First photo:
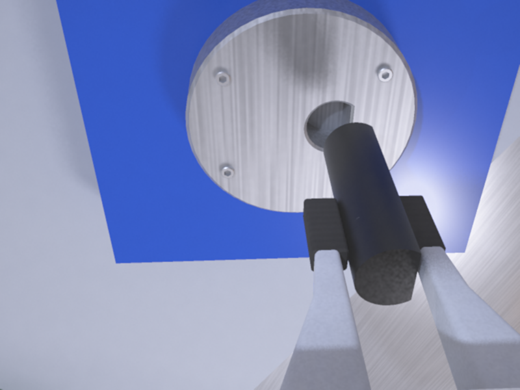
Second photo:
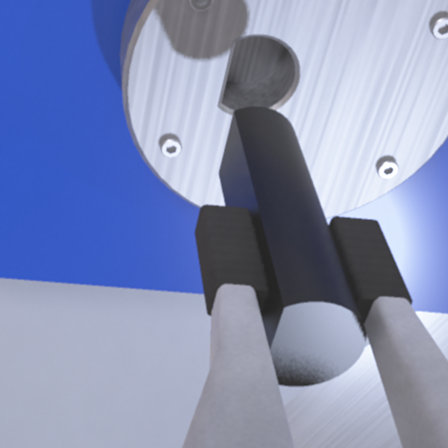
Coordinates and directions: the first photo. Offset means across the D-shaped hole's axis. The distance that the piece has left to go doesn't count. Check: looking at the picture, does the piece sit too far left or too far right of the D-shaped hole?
Too far right
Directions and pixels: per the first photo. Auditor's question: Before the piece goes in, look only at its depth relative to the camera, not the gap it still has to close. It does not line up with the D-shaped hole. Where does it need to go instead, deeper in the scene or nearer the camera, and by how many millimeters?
Deeper in the scene, 3.6 mm
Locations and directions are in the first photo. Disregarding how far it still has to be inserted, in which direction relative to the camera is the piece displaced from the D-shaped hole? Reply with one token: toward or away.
toward
